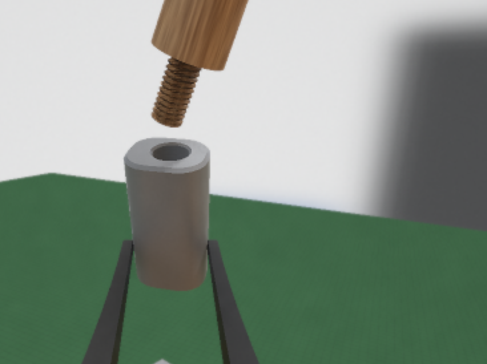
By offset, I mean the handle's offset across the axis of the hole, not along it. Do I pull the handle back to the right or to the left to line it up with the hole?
right
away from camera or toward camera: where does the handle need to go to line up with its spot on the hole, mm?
toward camera, 2 mm
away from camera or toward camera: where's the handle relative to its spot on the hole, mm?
away from camera, 2 mm
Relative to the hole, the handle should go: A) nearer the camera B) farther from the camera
A
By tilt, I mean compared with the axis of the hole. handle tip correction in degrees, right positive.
20.1
